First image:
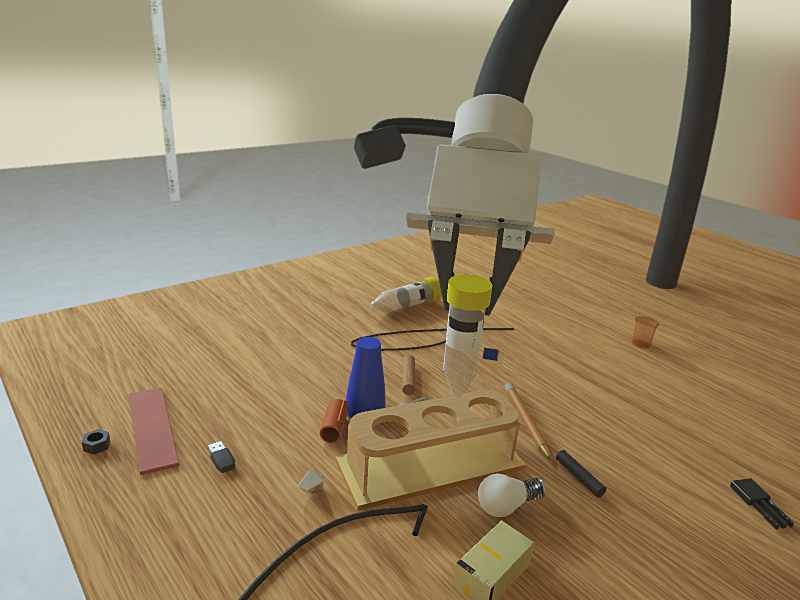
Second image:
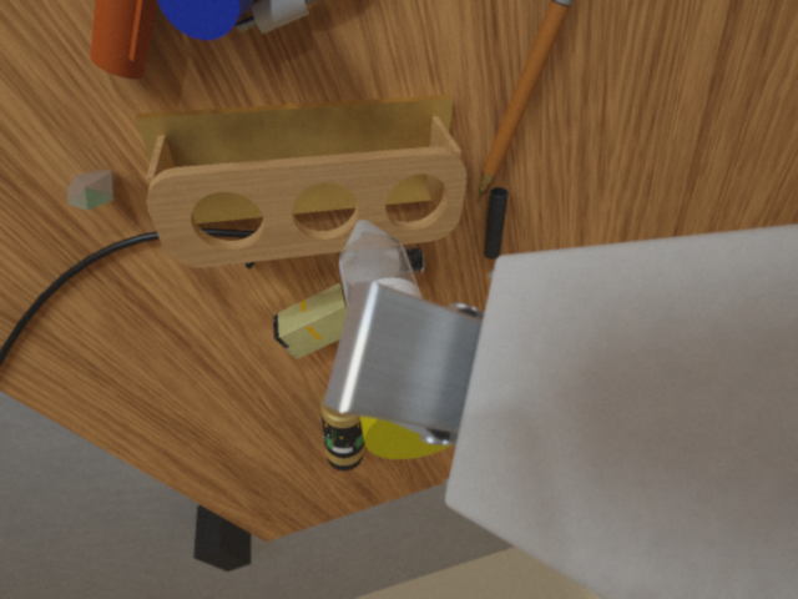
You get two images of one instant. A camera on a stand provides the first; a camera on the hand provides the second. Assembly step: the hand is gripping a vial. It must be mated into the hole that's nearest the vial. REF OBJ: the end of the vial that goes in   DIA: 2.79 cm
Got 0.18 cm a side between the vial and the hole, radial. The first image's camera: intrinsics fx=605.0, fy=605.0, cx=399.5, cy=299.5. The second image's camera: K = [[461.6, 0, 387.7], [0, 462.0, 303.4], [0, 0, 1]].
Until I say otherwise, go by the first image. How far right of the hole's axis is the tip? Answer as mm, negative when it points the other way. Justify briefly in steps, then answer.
Tip at (457, 395), hole at (440, 416)
Gap along the axis ≈ 17.1 mm
Pushed straight in, it lands at (454, 412)
Its miss has a component of 13.8 px right
Scale that way ≈ 1.19 px/mm
Offset = 13.8 / 1.19 = 11.6 mm
=> +11.6

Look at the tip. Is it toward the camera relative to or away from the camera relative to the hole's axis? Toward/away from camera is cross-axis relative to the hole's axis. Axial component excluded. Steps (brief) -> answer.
The first image: tip at (457, 395), hole at (440, 416)
The second image: tip at (363, 226), hole at (325, 212)
Let g be the gap along the axis, d the offset away from the first image's camera, and s the offset to the right in the first image
s ≈ 11.6 mm
In the first image it looks 19.3 mm out along the axis: 0.8 g + 0.59 d - 0.01 s = 19.3
In the second image it looks 8.9 mm out along the axis: 0.56 g - 0.67 d + 0.49 s = 8.9
Solving: g = 17.2 mm, d = 9.6 mm
=> Away

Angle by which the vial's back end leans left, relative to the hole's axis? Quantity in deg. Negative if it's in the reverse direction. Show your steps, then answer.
Tip at (457, 395)
50 mm back along its center line: (463, 343)
If it were straight, that would be at (463, 343)
The difference has a component of 0.6 px left
At about 1.26 px/mm, that's 0.6 / 1.26 = 0.5 mm
Its back end leans asin(0.5 / 50) = 1° that way, so its tip points right
=> +1

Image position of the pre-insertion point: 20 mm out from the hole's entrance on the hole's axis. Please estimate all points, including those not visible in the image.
(442, 397)

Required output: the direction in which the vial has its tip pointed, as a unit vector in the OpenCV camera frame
[-0.06, 0.90, 0.44]

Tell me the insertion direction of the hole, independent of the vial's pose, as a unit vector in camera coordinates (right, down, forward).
[-0.07, 0.90, 0.44]

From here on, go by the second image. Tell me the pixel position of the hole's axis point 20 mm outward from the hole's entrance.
(331, 238)

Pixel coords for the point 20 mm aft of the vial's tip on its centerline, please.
(370, 254)

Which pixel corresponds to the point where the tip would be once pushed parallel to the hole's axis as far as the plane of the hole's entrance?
(356, 205)
